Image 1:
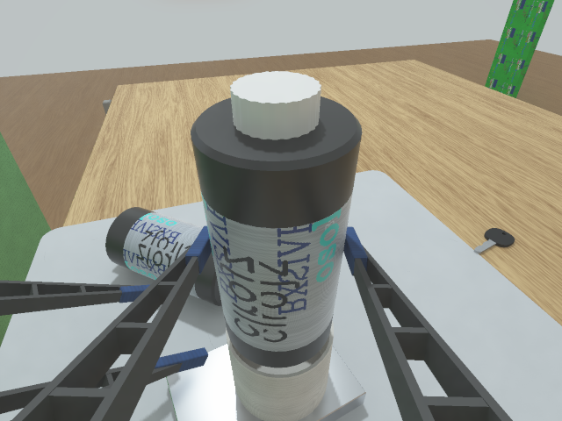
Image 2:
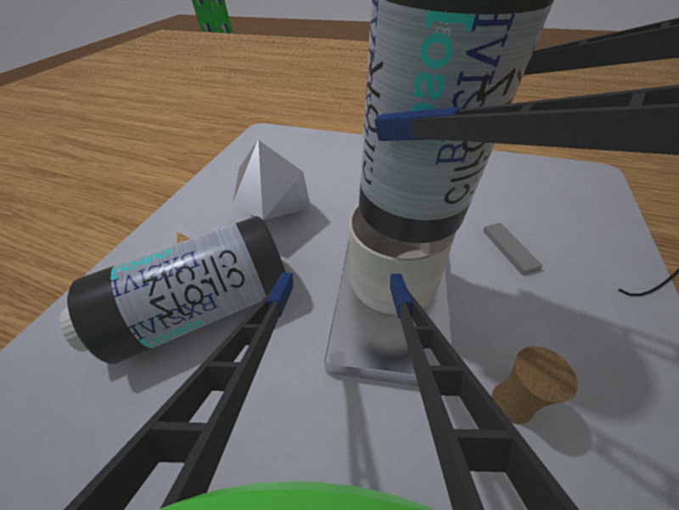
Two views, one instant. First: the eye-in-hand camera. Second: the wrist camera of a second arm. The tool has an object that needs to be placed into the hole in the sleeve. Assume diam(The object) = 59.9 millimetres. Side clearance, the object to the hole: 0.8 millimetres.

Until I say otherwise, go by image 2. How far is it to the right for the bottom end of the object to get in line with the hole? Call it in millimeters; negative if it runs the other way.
-3.9
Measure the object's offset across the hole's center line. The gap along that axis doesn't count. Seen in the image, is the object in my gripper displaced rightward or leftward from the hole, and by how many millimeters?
Rightward, 3.9 mm
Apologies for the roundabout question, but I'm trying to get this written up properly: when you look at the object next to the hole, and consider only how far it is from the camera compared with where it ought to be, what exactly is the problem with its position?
It's too close to the camera
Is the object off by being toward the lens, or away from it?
Toward the lens, 2.2 mm.
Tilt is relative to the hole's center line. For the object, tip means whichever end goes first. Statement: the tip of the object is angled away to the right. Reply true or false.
false
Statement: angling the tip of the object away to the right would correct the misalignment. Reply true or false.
true
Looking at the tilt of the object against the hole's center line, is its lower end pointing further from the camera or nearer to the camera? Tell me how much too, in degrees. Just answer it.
Further, 1 degree
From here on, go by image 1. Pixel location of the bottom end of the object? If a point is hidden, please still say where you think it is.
(278, 317)
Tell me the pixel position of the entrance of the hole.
(279, 325)
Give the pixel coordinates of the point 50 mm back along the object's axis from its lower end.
(277, 258)
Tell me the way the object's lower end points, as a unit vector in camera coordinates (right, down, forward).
[0.01, 0.78, 0.63]
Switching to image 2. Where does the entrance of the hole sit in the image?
(401, 221)
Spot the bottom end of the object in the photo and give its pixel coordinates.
(410, 207)
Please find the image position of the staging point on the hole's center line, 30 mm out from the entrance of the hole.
(406, 180)
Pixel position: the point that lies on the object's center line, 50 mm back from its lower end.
(429, 124)
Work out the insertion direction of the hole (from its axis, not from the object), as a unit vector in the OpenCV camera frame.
[0.04, 0.67, 0.74]
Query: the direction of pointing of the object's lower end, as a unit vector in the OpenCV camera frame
[0.00, 0.65, 0.76]
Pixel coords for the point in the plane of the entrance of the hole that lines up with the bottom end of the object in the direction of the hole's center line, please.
(407, 224)
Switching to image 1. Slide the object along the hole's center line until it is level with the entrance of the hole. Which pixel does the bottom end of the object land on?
(278, 331)
